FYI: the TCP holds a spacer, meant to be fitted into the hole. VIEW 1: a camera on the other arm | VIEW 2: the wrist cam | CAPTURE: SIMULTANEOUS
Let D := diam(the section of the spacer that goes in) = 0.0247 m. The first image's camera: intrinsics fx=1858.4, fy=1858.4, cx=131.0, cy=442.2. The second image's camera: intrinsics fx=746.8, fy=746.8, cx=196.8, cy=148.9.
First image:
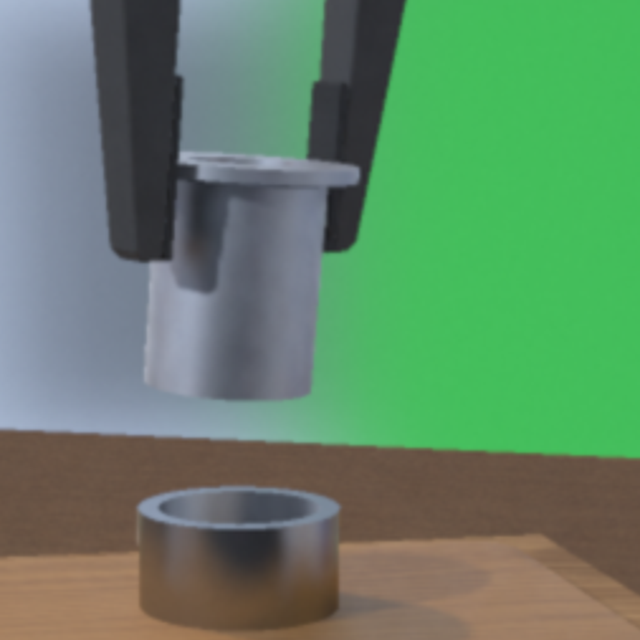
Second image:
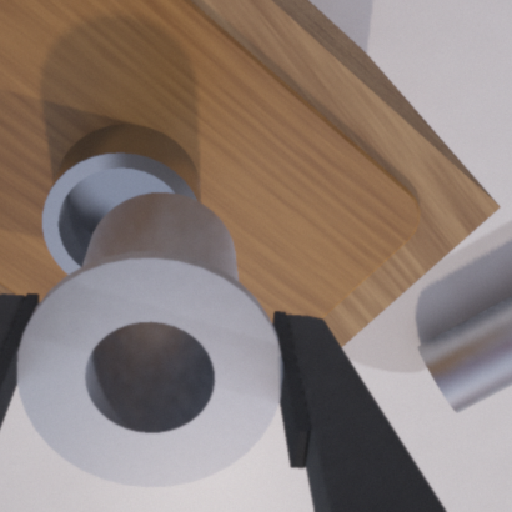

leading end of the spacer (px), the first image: [227, 385]
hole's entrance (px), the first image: [238, 506]
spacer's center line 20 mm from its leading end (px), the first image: [236, 249]
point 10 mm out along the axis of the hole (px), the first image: [238, 443]
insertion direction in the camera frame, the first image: [0.01, 0.99, 0.17]
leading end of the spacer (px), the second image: [161, 261]
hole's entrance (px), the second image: [122, 226]
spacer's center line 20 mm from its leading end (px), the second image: [155, 324]
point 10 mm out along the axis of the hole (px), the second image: [118, 252]
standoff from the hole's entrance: 20 mm
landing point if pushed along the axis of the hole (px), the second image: [164, 206]
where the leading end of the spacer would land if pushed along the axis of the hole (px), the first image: [227, 519]
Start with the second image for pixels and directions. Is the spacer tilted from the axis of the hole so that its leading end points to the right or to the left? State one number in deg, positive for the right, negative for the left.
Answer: 2
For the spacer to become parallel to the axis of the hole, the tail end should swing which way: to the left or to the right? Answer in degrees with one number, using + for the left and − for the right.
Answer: -2
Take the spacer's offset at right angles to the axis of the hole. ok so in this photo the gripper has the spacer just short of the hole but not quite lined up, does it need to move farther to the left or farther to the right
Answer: farther to the left
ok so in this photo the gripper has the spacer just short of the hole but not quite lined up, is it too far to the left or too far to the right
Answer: too far to the right
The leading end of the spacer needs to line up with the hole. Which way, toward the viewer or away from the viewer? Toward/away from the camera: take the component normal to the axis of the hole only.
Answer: away
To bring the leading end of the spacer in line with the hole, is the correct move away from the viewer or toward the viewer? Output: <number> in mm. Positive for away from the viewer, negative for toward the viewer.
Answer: 5
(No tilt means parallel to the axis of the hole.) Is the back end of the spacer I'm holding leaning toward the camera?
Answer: Yes.
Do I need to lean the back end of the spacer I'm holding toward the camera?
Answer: No.
